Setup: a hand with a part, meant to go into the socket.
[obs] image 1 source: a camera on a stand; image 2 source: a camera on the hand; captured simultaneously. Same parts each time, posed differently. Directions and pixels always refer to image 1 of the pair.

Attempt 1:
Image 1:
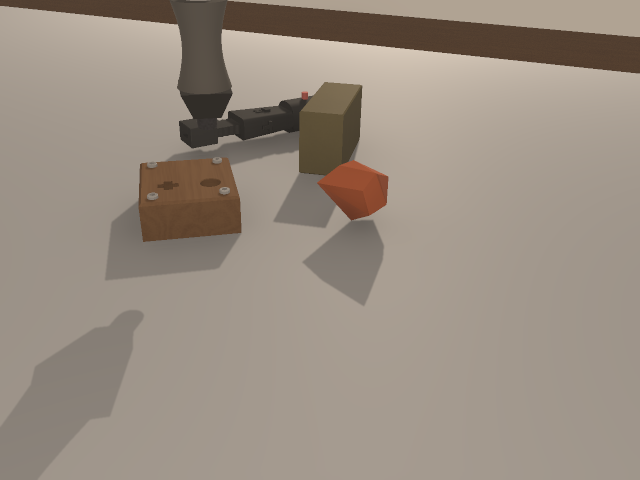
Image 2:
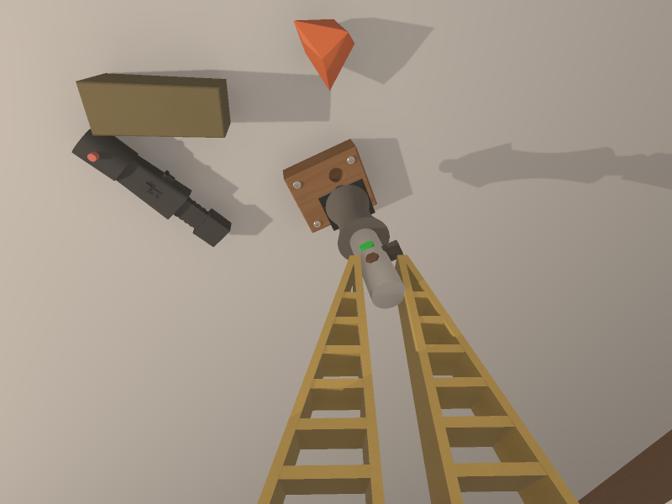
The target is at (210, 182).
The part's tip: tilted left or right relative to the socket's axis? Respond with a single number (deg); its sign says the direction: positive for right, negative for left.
0
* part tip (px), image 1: (207, 126)
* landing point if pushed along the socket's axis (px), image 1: (211, 180)

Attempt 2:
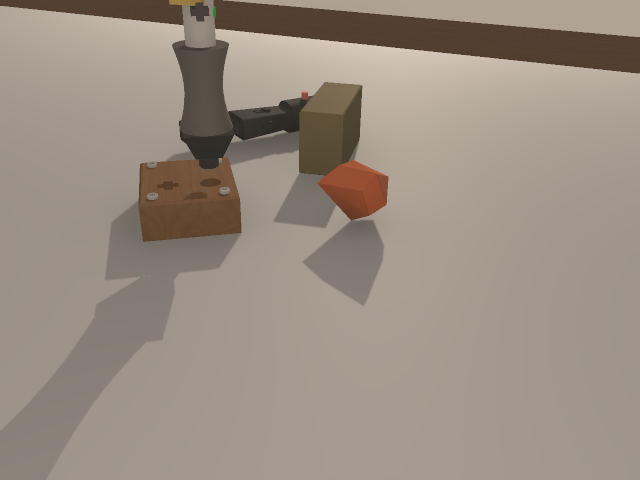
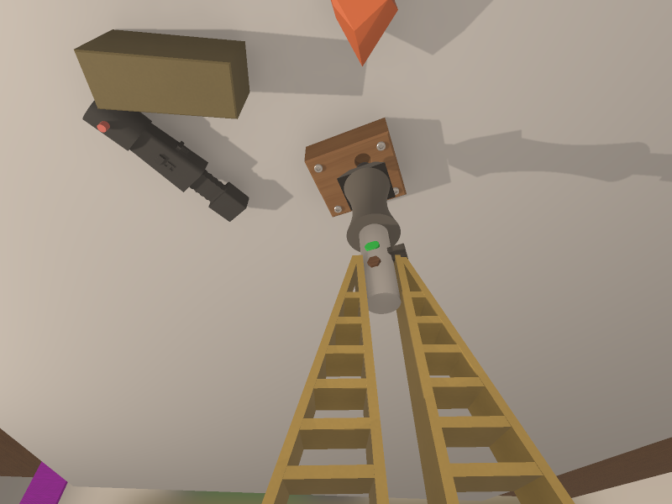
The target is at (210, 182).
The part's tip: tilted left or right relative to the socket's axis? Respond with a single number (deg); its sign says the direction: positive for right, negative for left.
0
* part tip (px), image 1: (209, 165)
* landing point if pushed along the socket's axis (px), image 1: (210, 182)

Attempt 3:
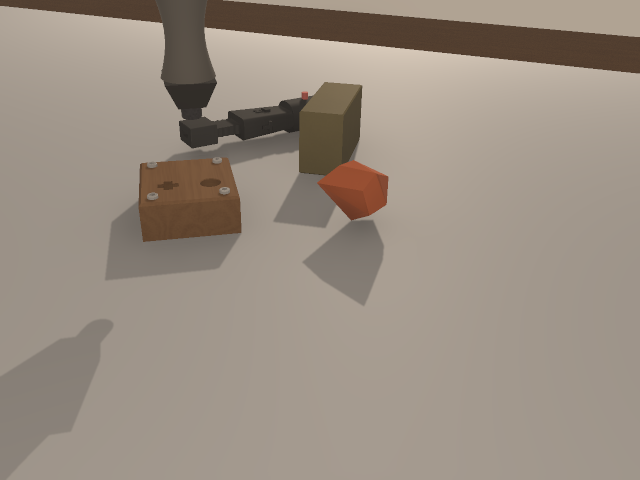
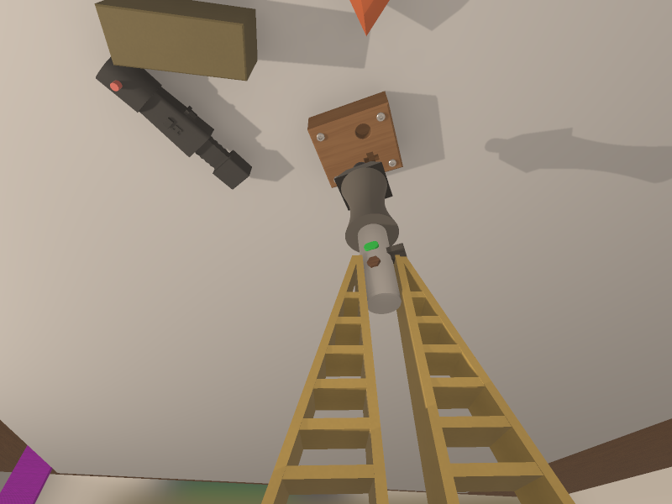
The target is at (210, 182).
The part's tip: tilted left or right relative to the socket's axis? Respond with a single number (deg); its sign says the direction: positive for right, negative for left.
1
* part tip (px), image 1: (192, 116)
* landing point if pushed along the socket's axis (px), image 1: (197, 178)

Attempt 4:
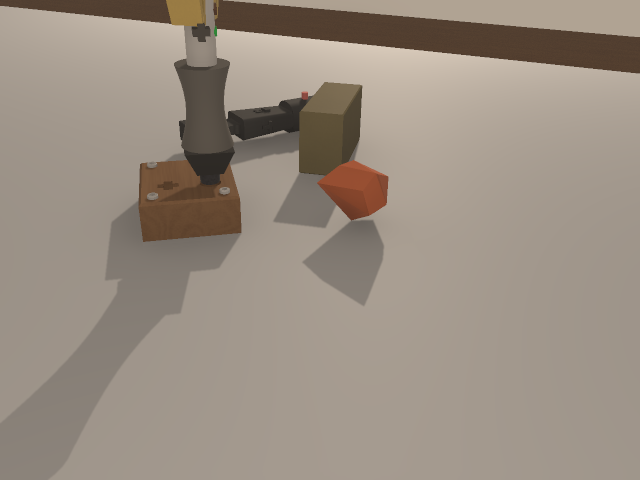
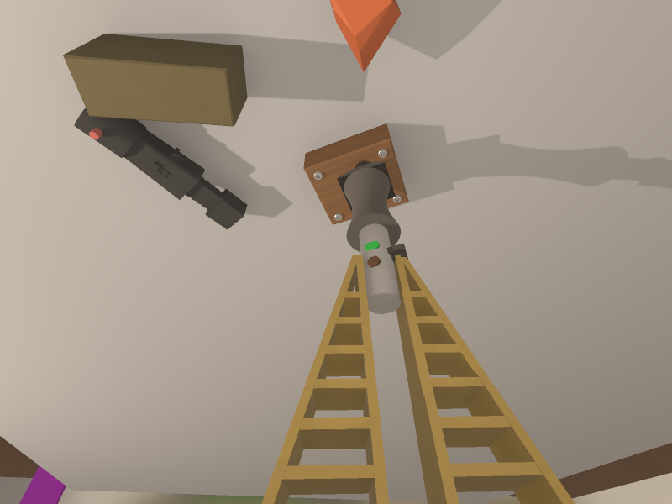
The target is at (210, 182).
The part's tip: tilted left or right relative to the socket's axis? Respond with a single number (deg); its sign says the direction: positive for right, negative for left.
0
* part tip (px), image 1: (210, 181)
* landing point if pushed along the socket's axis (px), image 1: (210, 182)
